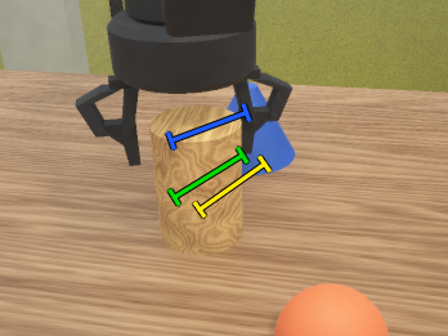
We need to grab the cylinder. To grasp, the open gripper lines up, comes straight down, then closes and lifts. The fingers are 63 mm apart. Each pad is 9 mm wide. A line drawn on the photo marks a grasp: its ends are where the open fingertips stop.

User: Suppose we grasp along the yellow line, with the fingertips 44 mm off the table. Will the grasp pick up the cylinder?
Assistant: No
